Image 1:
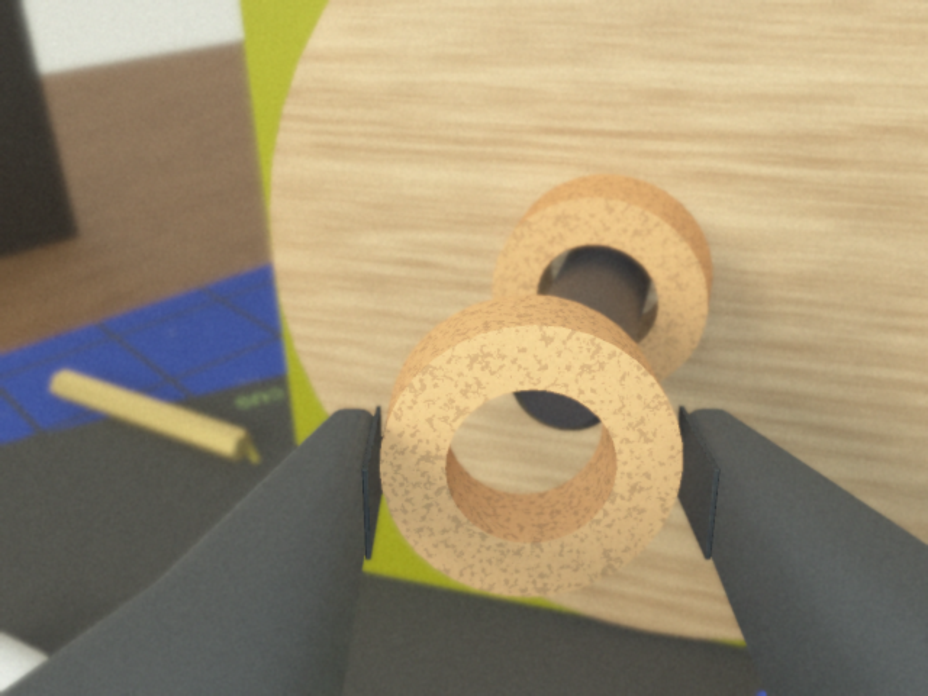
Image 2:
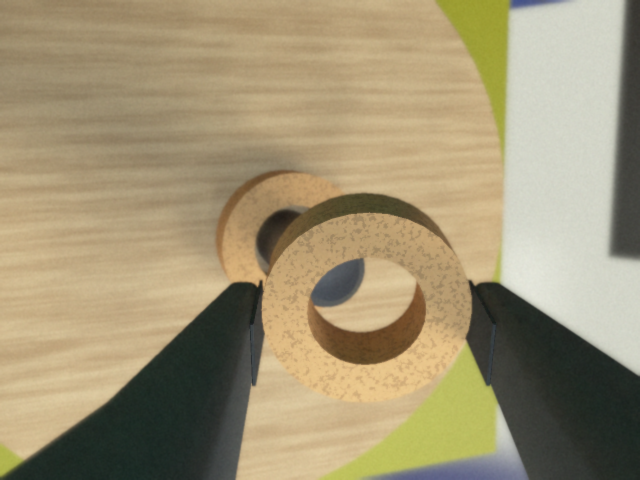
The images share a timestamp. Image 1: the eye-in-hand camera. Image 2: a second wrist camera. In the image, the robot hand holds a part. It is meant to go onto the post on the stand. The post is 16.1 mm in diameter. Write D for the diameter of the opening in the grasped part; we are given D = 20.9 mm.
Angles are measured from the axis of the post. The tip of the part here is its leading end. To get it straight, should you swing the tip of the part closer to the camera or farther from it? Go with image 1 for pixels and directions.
closer
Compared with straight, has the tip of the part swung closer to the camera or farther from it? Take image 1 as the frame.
farther
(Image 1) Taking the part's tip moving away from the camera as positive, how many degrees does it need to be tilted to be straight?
-14°
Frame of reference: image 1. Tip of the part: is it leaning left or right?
Left.
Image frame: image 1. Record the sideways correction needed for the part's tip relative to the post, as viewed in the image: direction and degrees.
Right, 13°
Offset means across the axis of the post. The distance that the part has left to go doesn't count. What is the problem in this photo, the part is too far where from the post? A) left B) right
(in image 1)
A
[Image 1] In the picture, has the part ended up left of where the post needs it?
Yes
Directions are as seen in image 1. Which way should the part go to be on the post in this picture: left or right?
right
